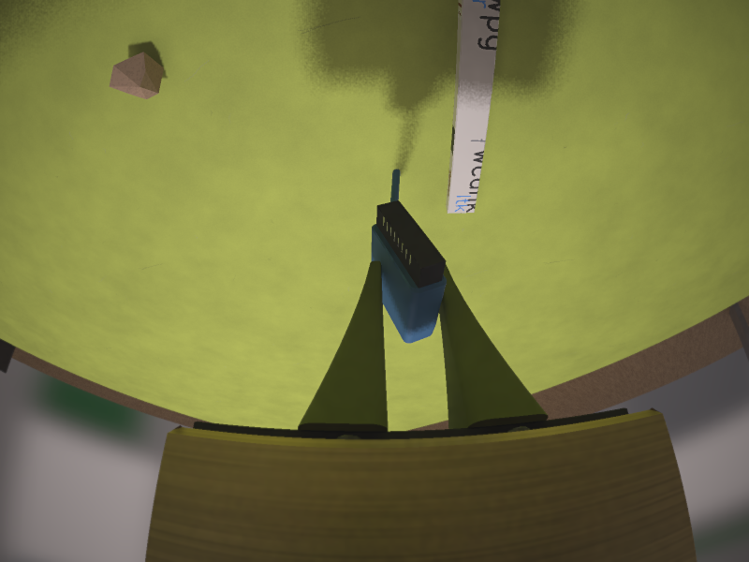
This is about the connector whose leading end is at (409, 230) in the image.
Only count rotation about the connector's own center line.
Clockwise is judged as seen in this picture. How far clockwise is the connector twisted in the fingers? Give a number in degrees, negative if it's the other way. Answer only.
-22
